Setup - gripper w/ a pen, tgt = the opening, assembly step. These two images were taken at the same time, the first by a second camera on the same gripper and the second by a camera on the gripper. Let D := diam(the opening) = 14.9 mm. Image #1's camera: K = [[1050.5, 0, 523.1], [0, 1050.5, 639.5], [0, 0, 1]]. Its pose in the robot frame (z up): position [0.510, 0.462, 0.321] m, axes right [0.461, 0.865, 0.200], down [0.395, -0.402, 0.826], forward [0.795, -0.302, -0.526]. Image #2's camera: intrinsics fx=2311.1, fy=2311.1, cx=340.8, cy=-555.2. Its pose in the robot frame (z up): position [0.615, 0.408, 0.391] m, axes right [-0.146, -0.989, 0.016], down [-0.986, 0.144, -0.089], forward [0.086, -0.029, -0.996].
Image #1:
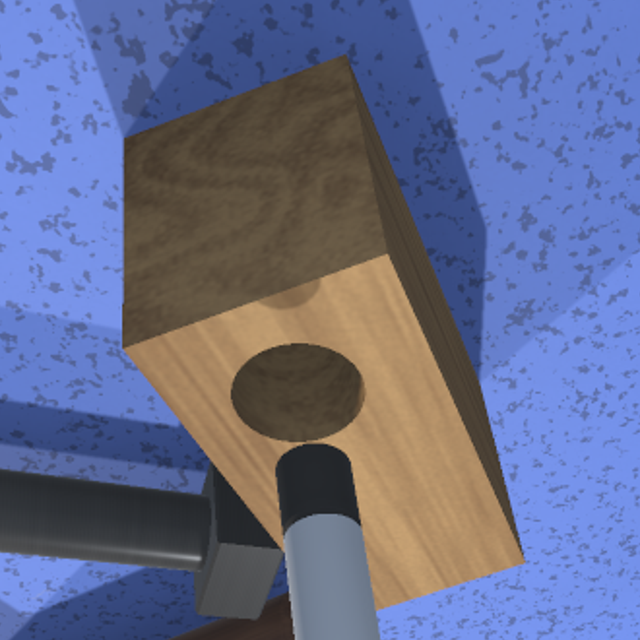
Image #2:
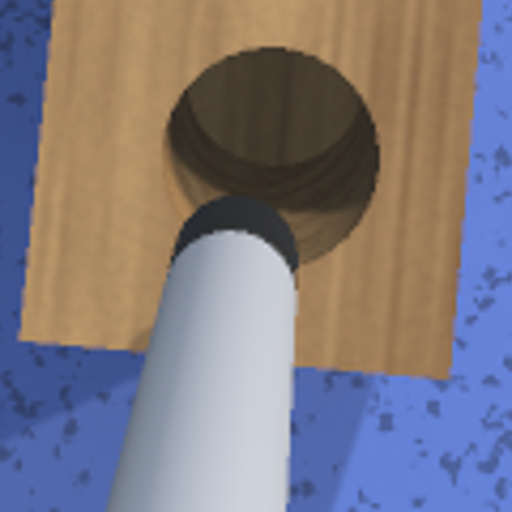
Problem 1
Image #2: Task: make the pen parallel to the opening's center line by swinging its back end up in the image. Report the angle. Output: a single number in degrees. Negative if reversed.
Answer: 0

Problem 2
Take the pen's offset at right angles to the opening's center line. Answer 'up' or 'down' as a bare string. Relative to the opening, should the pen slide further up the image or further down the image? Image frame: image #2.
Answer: up
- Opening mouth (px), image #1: (299, 395)
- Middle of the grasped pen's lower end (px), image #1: (312, 462)
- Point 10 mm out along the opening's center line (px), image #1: (307, 460)
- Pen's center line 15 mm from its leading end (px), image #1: (329, 578)
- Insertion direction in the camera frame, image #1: [-0.20, -0.83, 0.53]
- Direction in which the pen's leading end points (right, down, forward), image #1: [-0.21, -0.83, 0.52]
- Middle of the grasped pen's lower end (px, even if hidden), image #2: (236, 255)
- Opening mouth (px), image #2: (270, 158)
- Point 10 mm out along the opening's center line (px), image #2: (268, 192)
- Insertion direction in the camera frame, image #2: [-0.02, 0.09, 1.00]
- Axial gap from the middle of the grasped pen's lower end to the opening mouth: 13.6 mm
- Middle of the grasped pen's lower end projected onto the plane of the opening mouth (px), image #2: (241, 203)
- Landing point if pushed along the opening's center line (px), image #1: (301, 371)
